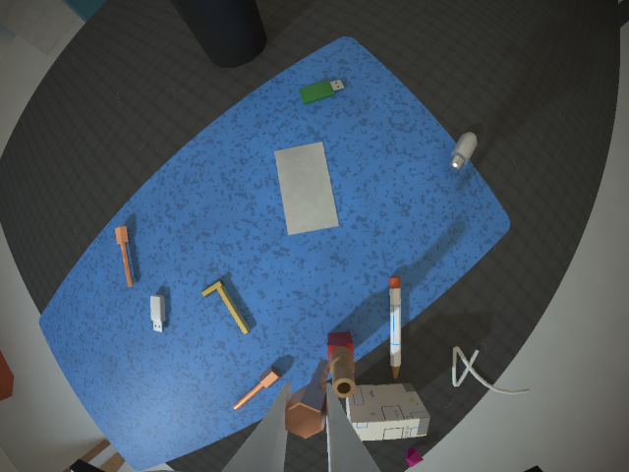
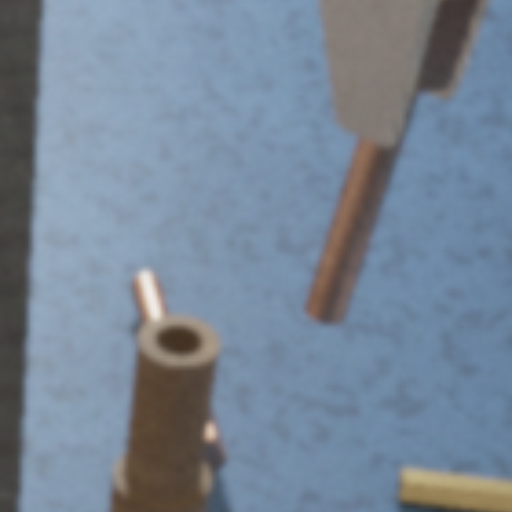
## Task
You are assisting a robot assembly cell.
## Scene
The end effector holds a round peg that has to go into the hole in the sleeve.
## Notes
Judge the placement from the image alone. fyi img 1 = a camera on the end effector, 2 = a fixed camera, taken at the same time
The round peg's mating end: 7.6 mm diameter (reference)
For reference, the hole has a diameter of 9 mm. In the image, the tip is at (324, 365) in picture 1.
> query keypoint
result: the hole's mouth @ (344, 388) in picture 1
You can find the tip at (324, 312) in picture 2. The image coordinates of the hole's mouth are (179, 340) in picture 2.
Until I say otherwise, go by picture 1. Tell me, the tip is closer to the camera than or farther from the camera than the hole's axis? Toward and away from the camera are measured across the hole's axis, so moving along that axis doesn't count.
closer
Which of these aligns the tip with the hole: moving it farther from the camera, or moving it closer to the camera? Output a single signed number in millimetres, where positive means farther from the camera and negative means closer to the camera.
22.2
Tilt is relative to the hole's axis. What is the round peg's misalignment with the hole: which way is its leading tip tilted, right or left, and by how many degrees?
Right, 5 degrees
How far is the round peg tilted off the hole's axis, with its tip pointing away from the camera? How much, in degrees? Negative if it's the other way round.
5
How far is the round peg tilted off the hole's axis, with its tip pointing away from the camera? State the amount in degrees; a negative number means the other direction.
5
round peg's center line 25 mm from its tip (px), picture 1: (318, 380)
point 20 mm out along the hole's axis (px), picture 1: (345, 403)
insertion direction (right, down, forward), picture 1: [0.06, 0.05, 1.00]
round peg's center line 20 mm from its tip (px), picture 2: (355, 219)
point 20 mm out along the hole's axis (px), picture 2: (190, 250)
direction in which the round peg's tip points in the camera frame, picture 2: [-0.17, 0.73, 0.66]
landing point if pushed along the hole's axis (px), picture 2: (316, 359)
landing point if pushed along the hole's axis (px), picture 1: (324, 358)
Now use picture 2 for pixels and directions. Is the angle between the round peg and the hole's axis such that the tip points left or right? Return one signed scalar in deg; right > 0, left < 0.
-7
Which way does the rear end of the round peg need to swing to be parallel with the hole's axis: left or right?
left
